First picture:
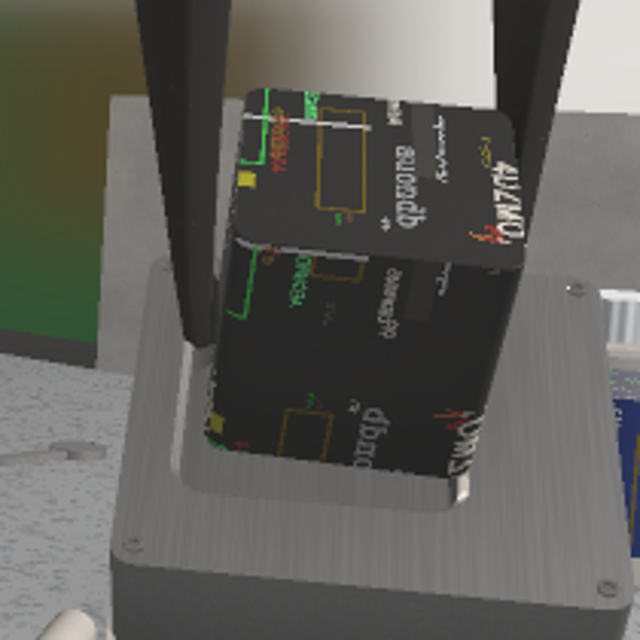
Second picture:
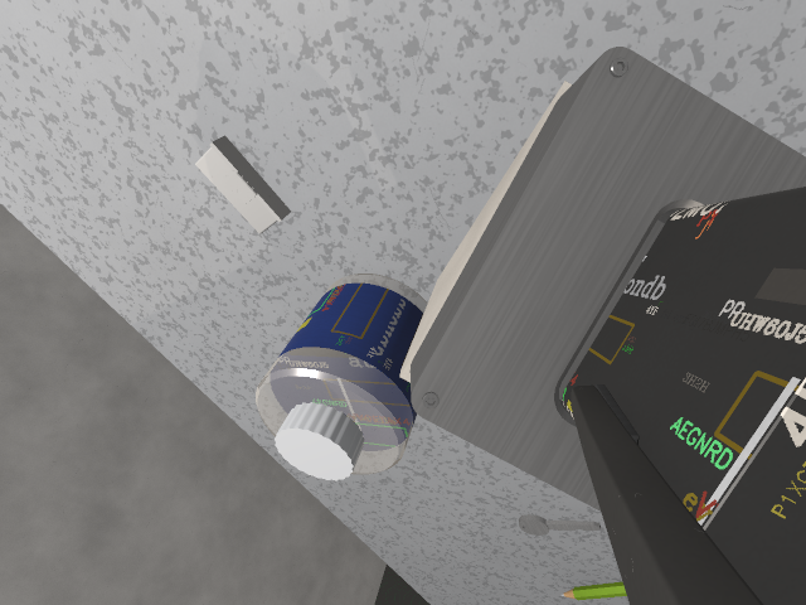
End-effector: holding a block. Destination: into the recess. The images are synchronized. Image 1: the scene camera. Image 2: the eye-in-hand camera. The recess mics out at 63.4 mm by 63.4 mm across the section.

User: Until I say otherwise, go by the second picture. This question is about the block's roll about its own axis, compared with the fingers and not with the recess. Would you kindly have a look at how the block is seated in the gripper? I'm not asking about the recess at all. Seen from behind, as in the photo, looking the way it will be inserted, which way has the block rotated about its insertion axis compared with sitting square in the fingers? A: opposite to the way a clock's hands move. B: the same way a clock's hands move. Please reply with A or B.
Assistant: B

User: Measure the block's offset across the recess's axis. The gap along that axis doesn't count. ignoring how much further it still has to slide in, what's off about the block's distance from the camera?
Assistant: it's too close

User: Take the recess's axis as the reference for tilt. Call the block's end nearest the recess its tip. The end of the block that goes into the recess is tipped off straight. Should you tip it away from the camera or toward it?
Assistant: toward

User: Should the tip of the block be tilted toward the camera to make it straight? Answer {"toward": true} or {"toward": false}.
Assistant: {"toward": true}

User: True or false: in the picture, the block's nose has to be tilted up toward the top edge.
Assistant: False

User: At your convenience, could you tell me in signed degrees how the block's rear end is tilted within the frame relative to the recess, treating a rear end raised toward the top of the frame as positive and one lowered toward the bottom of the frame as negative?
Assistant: -2°

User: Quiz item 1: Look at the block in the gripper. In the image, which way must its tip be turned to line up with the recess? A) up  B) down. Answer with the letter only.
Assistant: B
